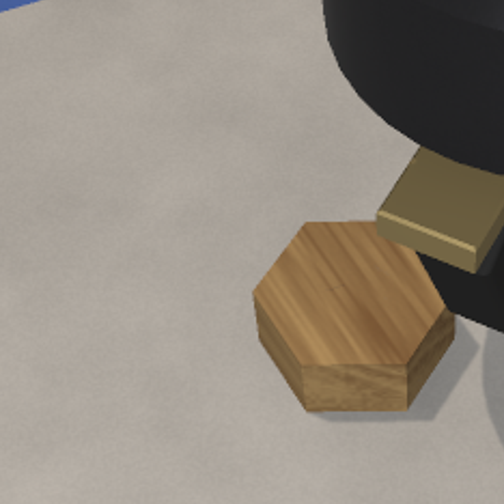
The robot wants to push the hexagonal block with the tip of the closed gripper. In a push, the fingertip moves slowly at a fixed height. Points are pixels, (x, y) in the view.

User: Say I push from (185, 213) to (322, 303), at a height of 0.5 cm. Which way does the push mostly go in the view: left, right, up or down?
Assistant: right

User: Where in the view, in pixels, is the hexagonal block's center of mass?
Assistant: (355, 315)

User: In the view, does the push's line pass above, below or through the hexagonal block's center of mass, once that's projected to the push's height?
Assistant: Through it

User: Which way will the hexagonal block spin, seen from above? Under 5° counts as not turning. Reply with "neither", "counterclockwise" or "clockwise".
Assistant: neither
